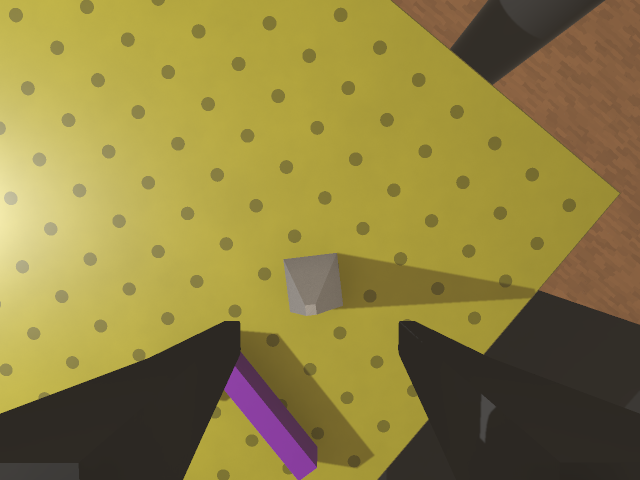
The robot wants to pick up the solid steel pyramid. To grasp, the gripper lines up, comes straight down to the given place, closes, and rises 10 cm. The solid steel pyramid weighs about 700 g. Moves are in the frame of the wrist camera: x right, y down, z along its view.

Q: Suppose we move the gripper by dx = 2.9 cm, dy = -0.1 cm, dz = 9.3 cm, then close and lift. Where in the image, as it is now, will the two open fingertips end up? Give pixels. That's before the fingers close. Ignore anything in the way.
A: [310, 300] and [411, 300]

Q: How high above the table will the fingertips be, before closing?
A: 7.5 cm

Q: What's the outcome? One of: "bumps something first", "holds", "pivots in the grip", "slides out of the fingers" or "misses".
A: bumps something first
